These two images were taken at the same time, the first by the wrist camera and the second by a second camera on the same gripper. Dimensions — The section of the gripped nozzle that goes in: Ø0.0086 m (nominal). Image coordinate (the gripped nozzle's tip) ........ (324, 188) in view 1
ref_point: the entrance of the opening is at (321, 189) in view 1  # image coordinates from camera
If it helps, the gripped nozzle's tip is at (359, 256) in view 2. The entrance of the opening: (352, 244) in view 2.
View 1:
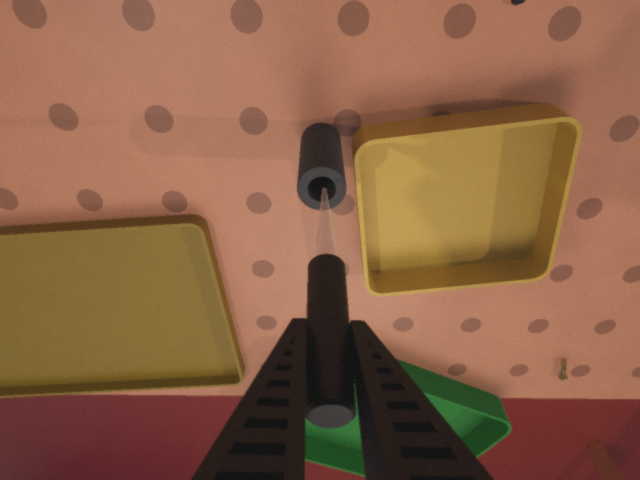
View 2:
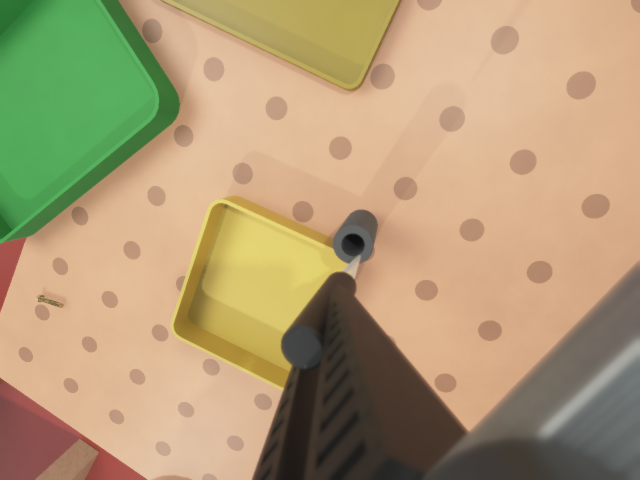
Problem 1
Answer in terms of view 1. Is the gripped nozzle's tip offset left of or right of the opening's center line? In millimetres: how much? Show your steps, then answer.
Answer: Tip at (324, 188), opening at (321, 189)
Gap along the axis ≈ 10.5 mm
Pushed straight in, it lands at (323, 178)
Its miss has a component of 2.5 px right
Scale that way ≈ 2.21 px/mm
Offset = 2.5 / 2.21 = 1.1 mm
Answer: 1.1 mm right
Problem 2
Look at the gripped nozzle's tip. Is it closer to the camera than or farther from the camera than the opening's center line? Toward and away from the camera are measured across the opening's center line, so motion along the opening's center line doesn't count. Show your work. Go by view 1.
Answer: View 1: tip at (324, 188), opening at (321, 189)
View 2: tip at (359, 256), opening at (352, 244)
Let g be the gap along the axis, d the offset away from view 1's camera, and s the offset to the right in view 1
s ≈ 1.1 mm
In view 1 it looks -0.1 mm out along the axis: 0.47 g + 0.89 d - 0.01 s = -0.1
In view 2 it looks 5.5 mm across the axis (right is positive): -0.99 d - 0.11 s = 5.5
Solving: g = 10.6 mm, d = -5.7 mm
Answer: closer
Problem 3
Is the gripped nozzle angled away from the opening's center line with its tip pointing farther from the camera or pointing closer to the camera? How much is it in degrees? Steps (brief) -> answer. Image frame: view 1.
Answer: Tip at (324, 188)
50 mm back along its center line: (326, 266)
If it were straight, that would be at (326, 259)
The difference has a component of 7.7 px farther from the camera
At about 2.36 px/mm, that's 7.7 / 2.36 = 3.3 mm
Its back end leans asin(3.3 / 50) = 4° that way, so its tip points closer to the camera
Answer: 4 degrees closer
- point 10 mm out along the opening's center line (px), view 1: (322, 200)
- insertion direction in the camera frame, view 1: [-0.01, -0.57, 0.82]
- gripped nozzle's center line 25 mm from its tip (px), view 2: (351, 269)
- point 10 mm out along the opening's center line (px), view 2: (350, 249)
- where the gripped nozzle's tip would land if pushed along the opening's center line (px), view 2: (360, 251)
